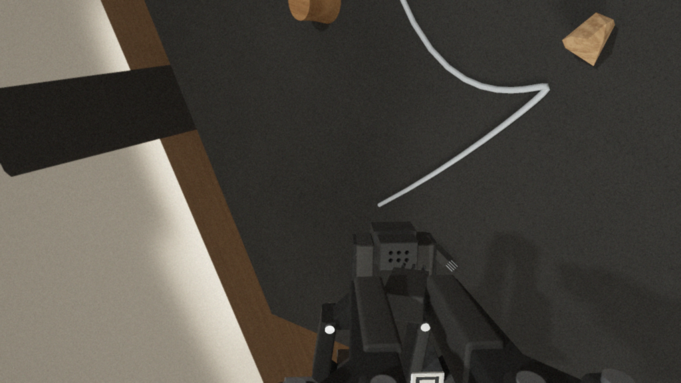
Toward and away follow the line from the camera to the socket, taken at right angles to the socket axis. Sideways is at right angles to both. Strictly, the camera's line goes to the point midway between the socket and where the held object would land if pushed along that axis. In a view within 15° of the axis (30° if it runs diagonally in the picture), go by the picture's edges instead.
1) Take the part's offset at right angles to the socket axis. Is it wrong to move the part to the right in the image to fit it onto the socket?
Yes
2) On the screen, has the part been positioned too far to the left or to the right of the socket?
It has been positioned too far to the right.
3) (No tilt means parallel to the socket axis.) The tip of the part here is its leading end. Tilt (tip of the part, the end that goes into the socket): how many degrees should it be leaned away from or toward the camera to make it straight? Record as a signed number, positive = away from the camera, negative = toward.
-13°
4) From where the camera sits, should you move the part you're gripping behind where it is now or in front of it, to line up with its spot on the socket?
Behind
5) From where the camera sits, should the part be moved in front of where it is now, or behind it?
behind
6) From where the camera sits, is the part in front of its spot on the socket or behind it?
in front
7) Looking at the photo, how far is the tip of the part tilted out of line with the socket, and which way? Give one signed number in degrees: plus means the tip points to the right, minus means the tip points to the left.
16°
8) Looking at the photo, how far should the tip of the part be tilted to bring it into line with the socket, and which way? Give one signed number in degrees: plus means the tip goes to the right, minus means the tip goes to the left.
-16°
